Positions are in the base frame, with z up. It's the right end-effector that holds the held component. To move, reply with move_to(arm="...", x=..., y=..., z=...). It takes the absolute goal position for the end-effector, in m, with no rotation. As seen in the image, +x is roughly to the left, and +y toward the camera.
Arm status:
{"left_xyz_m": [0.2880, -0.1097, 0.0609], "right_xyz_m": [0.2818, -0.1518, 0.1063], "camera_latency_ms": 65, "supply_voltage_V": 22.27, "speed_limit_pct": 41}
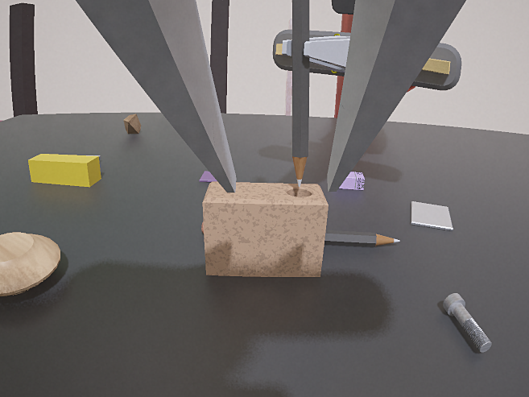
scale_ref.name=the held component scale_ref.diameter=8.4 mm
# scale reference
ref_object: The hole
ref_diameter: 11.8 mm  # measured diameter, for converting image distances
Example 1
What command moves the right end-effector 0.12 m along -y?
move_to(arm="right", x=0.2818, y=-0.2718, z=0.1063)
